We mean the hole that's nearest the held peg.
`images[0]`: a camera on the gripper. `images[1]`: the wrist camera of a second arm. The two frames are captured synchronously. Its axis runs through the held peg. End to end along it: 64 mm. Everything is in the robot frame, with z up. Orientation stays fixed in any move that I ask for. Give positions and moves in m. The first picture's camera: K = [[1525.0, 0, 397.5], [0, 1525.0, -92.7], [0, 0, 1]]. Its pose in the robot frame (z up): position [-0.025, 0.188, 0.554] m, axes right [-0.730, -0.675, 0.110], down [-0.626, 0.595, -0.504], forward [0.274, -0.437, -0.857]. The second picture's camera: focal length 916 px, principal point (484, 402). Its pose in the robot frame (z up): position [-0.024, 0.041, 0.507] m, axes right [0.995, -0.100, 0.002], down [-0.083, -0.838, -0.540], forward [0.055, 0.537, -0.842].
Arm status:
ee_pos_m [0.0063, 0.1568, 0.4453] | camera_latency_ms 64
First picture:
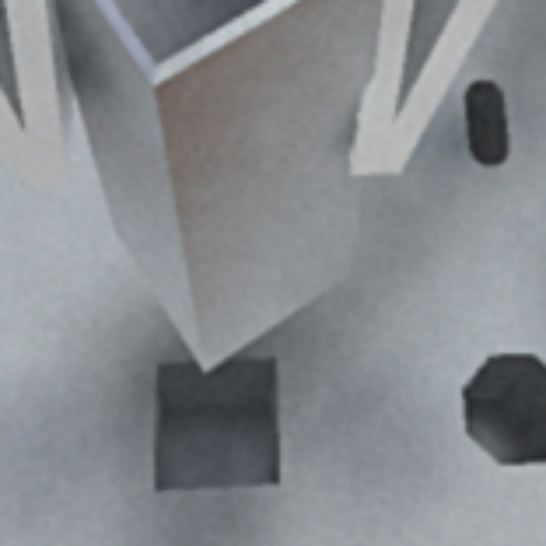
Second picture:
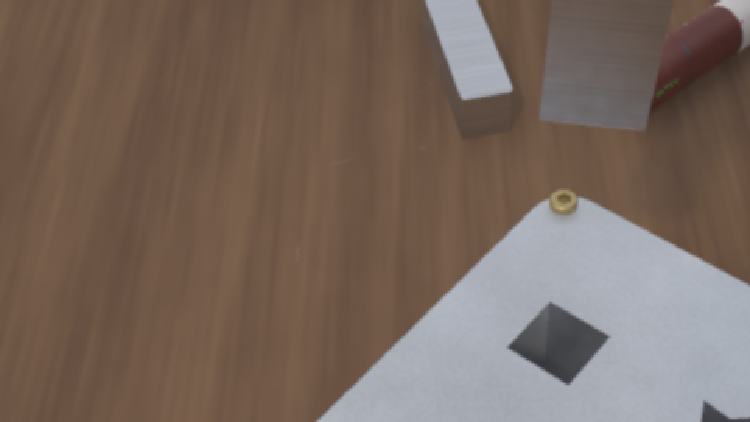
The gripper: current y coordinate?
0.1568 m

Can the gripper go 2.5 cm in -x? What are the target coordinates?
[-0.0187, 0.1568, 0.4453]

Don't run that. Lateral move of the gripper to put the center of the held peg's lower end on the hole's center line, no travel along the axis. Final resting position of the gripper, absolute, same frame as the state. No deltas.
[0.0059, 0.1584, 0.4453]
